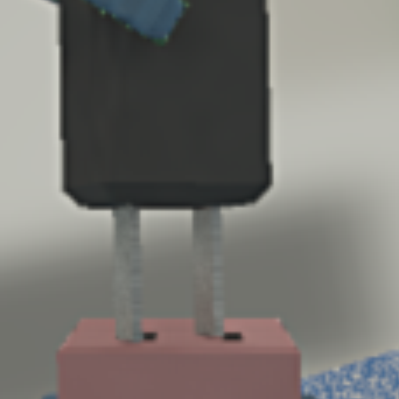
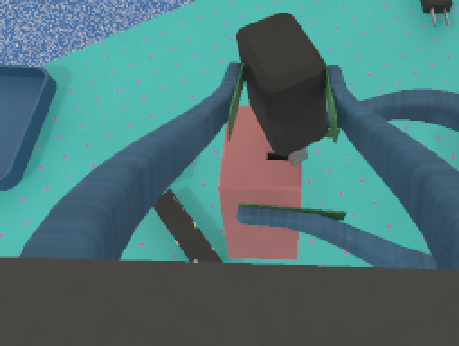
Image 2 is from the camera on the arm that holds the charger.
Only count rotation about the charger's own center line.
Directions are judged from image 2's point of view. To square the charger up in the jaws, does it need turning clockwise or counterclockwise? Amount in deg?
Clockwise, 26.3°
